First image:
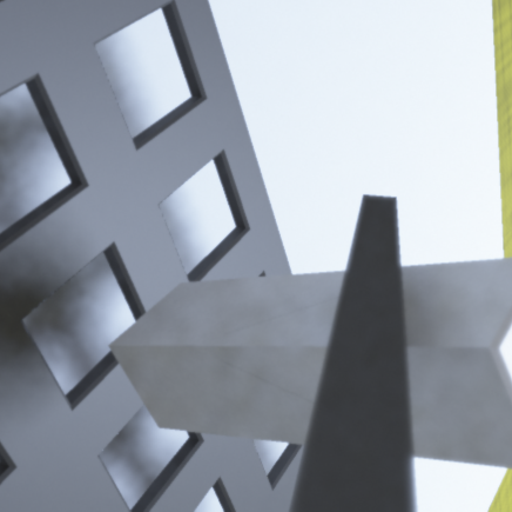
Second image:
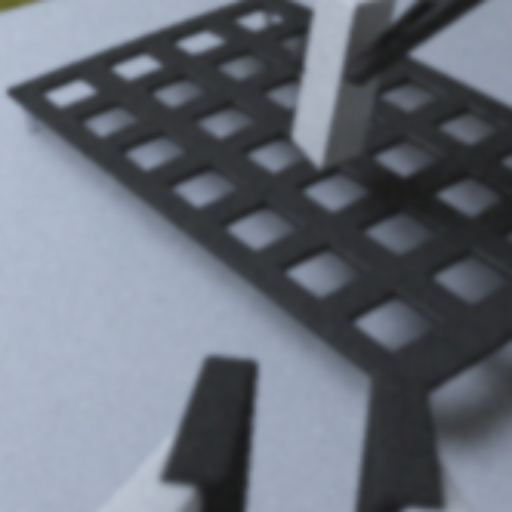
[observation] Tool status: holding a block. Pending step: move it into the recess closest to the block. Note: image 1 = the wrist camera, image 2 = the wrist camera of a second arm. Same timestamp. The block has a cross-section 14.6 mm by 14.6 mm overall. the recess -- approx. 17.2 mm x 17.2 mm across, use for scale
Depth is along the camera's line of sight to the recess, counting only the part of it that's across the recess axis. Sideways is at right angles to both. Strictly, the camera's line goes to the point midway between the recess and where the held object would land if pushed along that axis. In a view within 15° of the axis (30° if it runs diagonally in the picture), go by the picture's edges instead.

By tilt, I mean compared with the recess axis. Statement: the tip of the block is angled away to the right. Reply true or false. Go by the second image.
false

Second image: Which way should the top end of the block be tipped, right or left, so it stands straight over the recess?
It should be tipped left.

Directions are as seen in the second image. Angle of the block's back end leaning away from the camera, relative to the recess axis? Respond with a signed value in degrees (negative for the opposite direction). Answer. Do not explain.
-12

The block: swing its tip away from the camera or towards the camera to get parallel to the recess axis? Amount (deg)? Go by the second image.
Towards, 12°

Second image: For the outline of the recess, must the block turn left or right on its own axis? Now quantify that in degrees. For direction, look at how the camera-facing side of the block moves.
Right, 4°

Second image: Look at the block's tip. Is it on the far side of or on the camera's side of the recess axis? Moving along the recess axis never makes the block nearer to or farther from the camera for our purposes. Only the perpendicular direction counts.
Far side

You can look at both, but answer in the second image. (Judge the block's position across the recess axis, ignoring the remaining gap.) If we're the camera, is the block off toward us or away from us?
away from us
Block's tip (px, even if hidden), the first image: [167, 353]
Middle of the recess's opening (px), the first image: [93, 324]
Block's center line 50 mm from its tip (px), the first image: [460, 357]
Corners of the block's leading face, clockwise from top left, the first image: [111, 346], [177, 288], [216, 359], [157, 421]
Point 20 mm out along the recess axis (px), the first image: [192, 352]
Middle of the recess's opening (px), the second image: [336, 186]
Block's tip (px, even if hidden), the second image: [326, 147]
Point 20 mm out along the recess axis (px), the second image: [335, 129]
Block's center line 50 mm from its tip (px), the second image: [353, 13]
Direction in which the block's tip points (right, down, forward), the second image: [-0.11, 0.60, 0.79]
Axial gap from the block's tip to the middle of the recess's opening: 13.0 mm
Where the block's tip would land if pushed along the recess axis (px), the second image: [327, 183]
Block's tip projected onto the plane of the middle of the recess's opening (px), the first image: [105, 335]

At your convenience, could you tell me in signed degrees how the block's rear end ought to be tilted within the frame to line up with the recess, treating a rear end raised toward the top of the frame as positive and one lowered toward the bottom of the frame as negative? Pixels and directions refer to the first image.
-9°

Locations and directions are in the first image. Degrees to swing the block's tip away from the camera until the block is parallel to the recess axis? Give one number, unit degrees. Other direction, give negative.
-13

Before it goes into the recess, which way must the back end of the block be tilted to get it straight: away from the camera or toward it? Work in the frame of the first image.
The back end must be tilted 13° away from the camera.
